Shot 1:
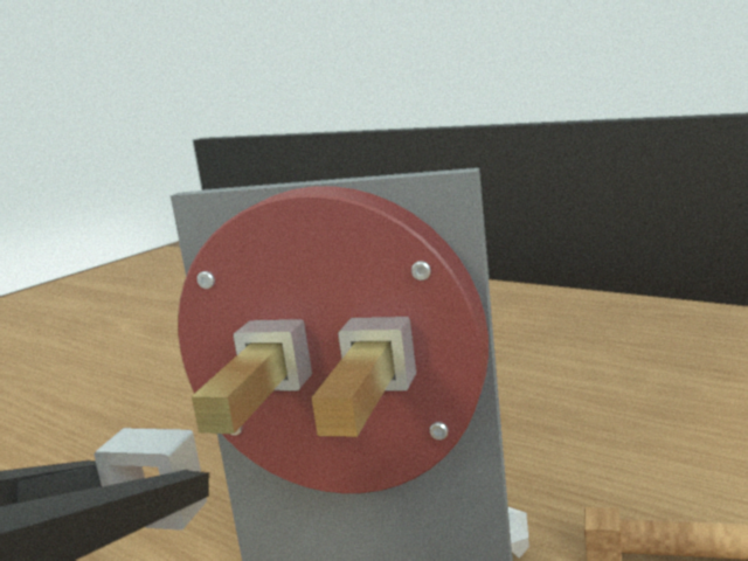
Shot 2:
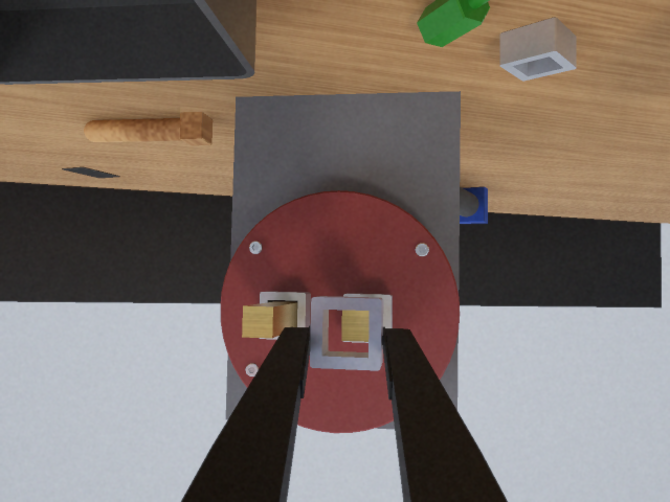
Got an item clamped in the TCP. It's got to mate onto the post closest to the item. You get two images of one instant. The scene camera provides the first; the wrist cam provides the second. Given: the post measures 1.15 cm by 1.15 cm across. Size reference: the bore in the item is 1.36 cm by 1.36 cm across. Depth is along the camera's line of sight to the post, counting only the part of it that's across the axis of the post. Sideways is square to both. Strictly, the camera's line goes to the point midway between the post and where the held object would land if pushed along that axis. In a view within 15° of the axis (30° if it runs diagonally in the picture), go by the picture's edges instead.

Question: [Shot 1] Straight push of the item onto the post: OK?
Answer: Yes. It's lined up and straight, so guide it straight on.
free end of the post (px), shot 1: [212, 415]
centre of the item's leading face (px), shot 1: [164, 465]
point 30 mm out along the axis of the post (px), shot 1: [158, 469]
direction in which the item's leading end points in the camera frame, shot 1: [0.27, -0.30, 0.91]
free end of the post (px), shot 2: [357, 325]
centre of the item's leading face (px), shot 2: [349, 330]
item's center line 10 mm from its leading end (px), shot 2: [346, 332]
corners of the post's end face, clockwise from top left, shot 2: [342, 308], [374, 309], [373, 342], [341, 340]
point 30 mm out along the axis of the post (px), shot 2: [348, 332]
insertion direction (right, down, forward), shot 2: [0.14, 0.06, 0.99]
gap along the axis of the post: 26.8 mm
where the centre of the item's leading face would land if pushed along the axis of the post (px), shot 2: [358, 323]
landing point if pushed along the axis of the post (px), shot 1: [212, 417]
